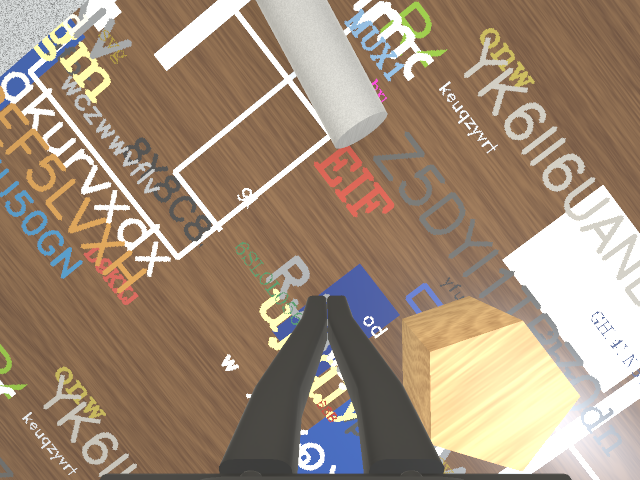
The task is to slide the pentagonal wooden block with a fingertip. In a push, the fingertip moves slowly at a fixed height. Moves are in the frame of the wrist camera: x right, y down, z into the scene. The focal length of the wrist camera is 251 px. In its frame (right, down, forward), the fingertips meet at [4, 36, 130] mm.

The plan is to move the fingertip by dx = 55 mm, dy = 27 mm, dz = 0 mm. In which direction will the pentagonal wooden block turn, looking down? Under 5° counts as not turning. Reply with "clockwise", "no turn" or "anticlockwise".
no turn
